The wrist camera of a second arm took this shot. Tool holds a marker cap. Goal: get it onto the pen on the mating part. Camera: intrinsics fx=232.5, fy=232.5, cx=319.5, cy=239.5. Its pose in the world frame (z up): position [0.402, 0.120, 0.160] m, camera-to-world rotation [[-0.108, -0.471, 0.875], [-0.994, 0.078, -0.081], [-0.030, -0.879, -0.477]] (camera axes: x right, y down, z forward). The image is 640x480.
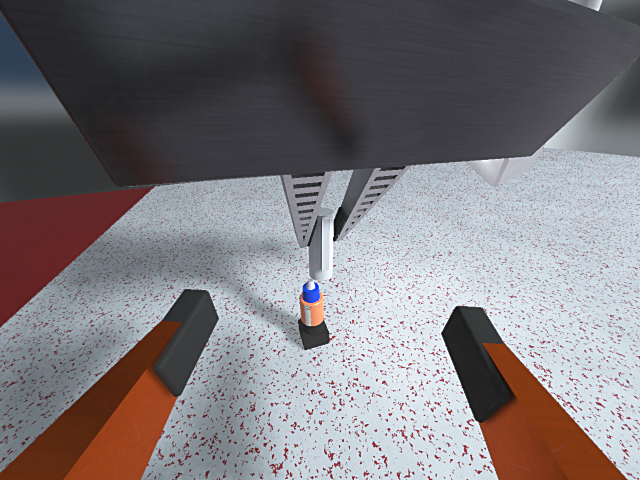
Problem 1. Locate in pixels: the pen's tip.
(310, 280)
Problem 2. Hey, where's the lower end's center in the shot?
(320, 274)
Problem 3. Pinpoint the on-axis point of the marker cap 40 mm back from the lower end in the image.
(320, 221)
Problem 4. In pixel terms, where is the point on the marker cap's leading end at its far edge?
(320, 268)
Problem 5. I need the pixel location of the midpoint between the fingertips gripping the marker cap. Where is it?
(319, 239)
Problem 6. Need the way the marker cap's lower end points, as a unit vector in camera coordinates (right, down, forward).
[0.00, 0.90, 0.43]
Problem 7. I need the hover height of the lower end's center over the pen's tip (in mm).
2.3 mm
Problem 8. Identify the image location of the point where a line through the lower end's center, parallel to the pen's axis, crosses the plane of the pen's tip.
(320, 277)
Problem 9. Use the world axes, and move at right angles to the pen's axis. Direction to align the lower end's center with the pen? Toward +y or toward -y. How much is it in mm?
+y, 7.7 mm
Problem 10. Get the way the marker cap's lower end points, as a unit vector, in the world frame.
[-0.04, 0.03, -1.00]
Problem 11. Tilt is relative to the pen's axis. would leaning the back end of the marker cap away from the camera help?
no
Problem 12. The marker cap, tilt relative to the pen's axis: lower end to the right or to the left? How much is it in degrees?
left, 2°
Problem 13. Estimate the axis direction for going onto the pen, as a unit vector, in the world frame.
[0.00, 0.00, -1.00]
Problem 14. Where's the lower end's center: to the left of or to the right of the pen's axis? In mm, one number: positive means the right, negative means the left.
7.6
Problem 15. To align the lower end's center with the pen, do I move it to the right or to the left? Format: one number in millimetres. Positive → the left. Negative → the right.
7.6
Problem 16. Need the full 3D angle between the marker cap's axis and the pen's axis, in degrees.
3°
